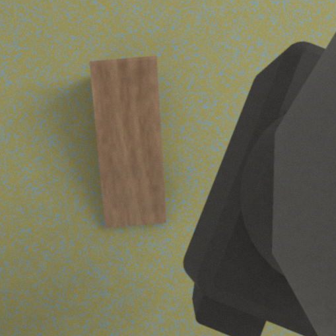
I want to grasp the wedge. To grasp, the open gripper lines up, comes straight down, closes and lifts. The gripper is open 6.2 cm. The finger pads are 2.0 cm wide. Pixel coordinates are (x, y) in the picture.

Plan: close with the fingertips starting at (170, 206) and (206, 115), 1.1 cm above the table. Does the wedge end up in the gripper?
No.
